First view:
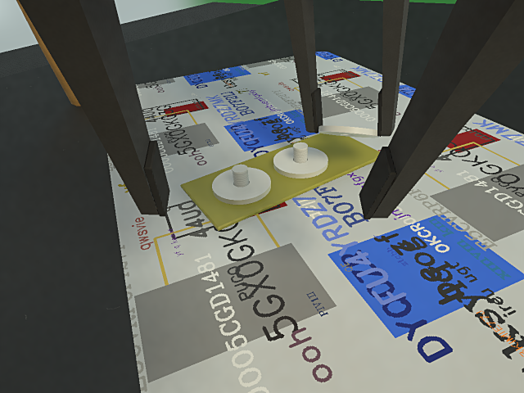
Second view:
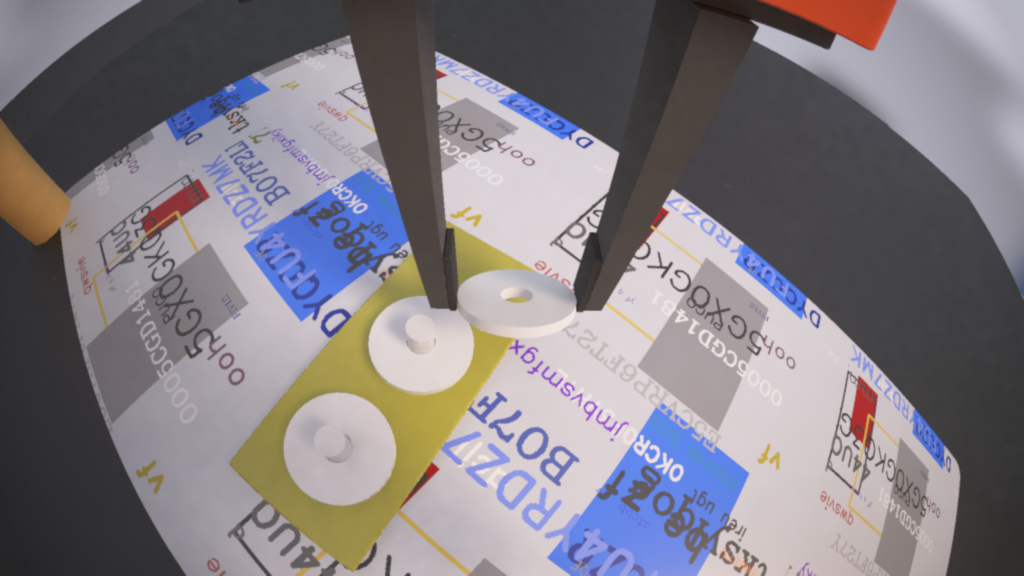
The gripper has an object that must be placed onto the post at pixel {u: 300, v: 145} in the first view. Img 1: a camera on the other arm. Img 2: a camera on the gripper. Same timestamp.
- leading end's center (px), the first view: (348, 134)
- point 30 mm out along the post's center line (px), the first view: (300, 106)
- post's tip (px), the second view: (420, 327)
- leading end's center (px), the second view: (516, 305)
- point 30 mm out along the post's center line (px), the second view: (417, 280)
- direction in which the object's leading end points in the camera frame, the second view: [-0.06, 0.89, 0.46]
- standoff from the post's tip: 12 mm
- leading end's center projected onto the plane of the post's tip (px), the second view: (510, 321)
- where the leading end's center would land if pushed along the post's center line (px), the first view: (346, 149)
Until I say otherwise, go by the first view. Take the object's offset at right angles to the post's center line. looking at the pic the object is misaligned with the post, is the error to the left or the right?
to the right
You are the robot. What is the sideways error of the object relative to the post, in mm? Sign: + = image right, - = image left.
+33 mm
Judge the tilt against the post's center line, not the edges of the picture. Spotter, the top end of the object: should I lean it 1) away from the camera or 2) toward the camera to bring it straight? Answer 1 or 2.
2
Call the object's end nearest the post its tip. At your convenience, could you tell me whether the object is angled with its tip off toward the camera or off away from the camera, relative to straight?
Toward
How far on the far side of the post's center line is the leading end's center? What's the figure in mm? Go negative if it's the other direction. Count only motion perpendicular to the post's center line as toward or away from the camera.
-5
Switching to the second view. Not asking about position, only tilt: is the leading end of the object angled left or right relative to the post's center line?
right
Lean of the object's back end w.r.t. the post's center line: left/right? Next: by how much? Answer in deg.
7 deg left
